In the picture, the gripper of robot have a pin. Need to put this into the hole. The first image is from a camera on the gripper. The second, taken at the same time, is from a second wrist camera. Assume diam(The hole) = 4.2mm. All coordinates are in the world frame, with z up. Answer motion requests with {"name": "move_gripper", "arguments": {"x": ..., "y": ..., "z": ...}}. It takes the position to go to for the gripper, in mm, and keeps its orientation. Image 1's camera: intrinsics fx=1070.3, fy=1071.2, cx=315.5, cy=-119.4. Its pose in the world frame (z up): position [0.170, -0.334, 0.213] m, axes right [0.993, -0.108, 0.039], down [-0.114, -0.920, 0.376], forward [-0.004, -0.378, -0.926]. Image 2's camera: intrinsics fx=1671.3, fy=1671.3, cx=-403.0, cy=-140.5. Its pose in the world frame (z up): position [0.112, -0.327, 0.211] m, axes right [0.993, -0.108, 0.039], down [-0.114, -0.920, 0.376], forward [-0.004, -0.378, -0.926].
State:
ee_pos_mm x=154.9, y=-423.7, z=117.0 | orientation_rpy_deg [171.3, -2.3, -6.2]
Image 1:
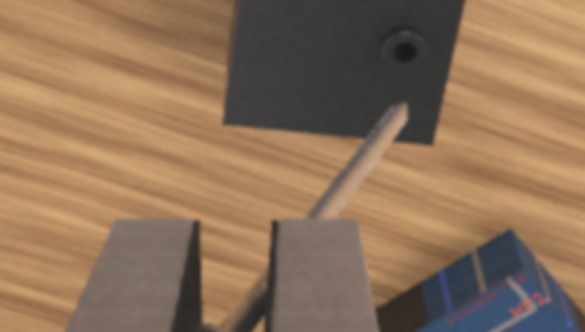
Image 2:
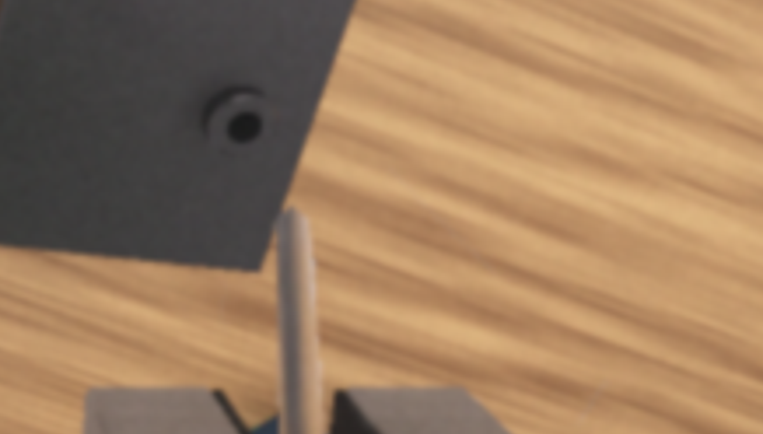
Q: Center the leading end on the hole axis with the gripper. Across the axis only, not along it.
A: {"name": "move_gripper", "arguments": {"x": 156.6, "y": -424.3, "z": 117.0}}
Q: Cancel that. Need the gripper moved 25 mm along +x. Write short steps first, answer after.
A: Now at x=154.9, y=-423.7, z=117.0
Move by x=25.0, y=0.0, z=0.0
x: 154.9 + 25.0 = 179.9
y: -423.7 + 0.0 = -423.7
z: 117.0 + 0.0 = 117.0
=> {"name": "move_gripper", "arguments": {"x": 179.9, "y": -423.7, "z": 117.0}}
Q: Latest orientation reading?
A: [171.3, -2.3, -6.2]
